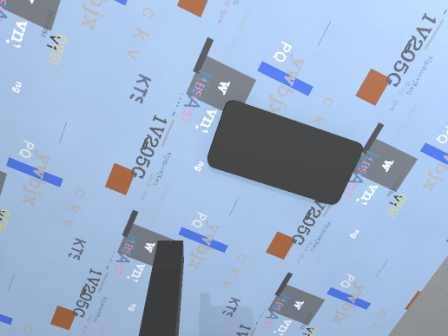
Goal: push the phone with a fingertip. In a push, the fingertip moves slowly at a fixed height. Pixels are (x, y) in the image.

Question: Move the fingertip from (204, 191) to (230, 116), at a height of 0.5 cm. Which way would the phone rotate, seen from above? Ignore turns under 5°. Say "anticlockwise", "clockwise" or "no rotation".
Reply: clockwise
